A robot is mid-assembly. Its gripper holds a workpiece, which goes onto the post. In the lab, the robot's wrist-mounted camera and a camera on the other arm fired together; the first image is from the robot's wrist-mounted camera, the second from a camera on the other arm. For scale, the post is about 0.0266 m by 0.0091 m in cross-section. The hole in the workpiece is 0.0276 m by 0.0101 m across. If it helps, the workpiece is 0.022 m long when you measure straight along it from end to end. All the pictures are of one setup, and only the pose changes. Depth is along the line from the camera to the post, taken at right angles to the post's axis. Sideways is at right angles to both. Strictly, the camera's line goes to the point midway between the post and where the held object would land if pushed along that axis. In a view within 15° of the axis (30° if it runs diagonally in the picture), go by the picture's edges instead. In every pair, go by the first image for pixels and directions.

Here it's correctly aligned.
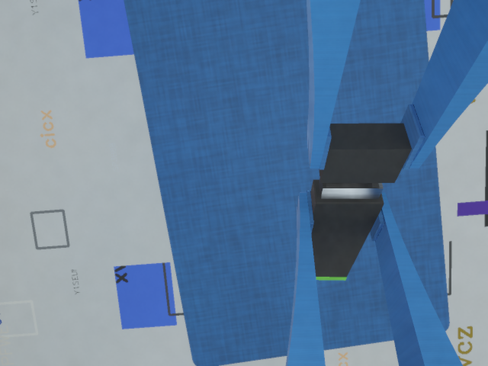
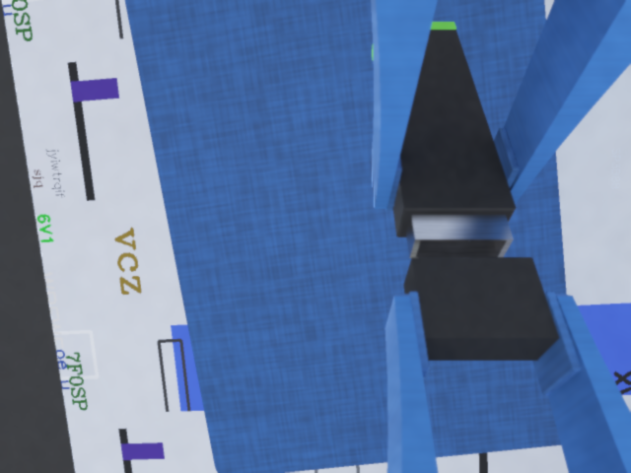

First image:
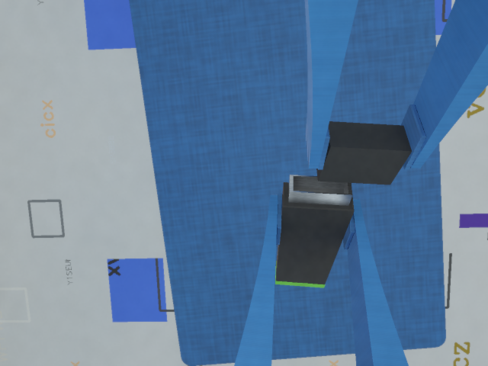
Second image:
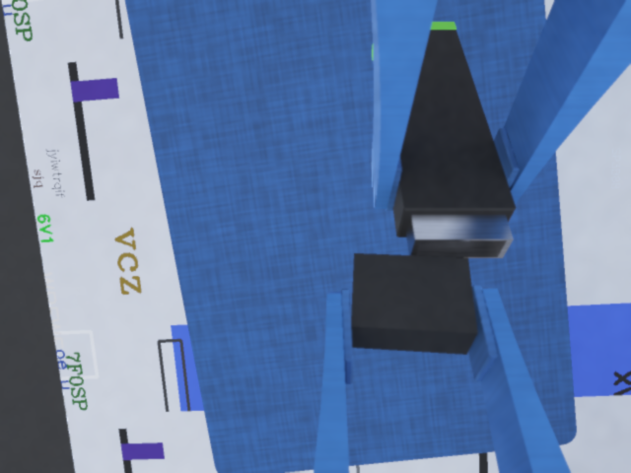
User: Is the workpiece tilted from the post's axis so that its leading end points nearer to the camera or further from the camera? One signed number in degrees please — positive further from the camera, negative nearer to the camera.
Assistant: -2.2

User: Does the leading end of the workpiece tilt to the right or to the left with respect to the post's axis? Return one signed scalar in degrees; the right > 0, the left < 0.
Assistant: -4.7
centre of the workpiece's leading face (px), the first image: (351, 170)
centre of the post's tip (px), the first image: (320, 184)
